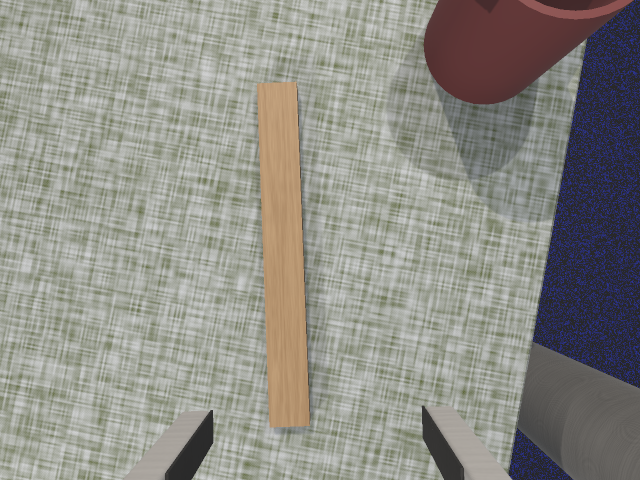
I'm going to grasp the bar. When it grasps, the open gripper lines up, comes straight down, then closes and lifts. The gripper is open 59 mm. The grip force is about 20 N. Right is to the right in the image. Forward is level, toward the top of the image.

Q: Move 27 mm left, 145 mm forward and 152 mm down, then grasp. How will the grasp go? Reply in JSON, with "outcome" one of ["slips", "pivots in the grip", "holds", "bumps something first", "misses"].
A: {"outcome": "holds"}

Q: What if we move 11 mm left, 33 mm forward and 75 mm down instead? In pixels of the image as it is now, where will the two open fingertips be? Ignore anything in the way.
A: [232, 288] and [362, 285]
